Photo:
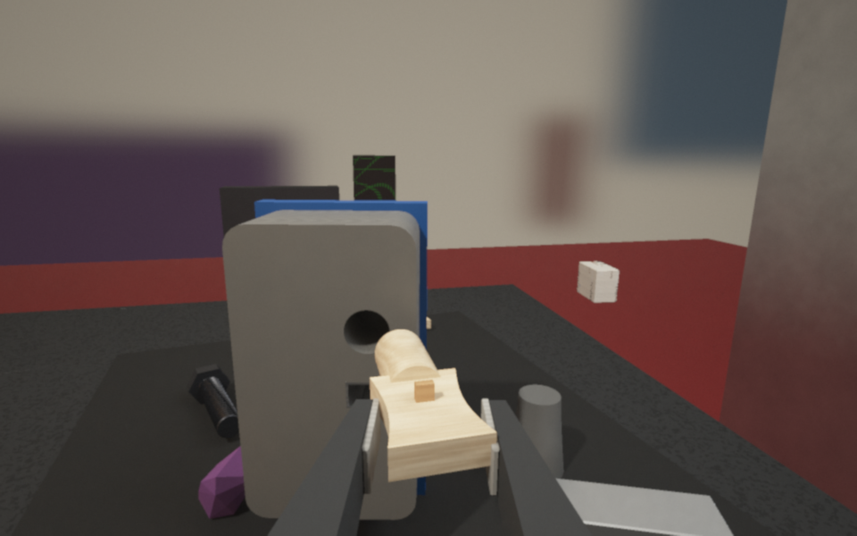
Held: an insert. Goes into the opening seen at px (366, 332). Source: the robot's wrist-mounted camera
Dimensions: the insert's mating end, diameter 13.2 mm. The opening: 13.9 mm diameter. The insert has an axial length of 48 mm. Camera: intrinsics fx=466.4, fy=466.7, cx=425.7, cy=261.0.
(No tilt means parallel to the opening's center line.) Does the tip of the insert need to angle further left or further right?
Further right
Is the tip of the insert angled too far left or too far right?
Too far left
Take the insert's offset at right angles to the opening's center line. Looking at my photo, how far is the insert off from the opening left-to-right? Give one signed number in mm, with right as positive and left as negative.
+9.6 mm
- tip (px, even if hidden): (397, 348)
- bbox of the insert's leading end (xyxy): [378, 330, 415, 365]
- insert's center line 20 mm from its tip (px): (412, 382)
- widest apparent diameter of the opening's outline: 47 px
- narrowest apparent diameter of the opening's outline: 43 px
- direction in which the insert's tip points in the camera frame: [-0.23, -0.23, 0.95]
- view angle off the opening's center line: 23°
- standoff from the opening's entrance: 10.6 mm
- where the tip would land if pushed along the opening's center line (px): (399, 333)
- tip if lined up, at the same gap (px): (361, 346)
